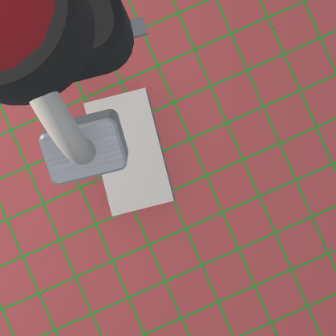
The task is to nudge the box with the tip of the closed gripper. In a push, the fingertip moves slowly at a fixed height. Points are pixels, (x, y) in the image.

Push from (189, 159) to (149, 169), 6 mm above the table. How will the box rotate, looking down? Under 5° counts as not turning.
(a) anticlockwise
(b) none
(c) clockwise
c

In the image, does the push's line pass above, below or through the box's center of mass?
Below it

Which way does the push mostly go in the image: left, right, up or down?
left
